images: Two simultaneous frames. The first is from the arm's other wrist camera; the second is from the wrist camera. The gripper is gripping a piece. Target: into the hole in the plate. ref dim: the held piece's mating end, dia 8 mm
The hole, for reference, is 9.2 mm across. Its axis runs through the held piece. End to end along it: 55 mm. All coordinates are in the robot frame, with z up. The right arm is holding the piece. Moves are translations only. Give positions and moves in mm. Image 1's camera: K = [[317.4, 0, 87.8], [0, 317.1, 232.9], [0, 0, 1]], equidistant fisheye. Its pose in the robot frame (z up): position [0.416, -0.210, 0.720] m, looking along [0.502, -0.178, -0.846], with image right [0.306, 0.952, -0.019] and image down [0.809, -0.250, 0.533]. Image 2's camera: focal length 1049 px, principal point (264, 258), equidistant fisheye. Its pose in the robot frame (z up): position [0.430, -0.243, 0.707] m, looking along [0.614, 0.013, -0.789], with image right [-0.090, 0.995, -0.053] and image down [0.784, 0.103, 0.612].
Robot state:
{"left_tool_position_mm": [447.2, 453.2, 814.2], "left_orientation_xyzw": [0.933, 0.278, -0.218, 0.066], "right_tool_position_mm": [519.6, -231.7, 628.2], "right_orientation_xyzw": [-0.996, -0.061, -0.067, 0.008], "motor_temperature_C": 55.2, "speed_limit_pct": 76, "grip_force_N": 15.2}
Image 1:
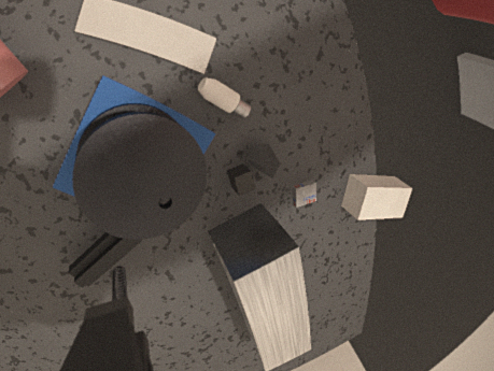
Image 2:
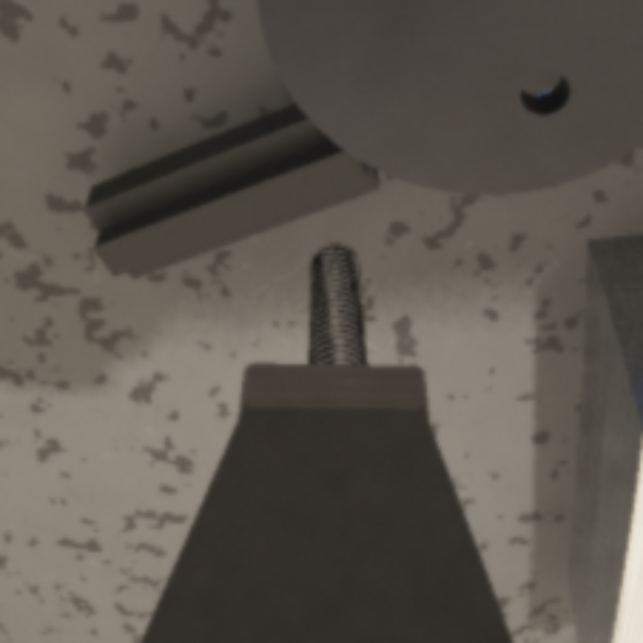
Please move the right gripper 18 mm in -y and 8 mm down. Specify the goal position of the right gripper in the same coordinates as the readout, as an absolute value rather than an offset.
[519.6, -249.7, 620.2]
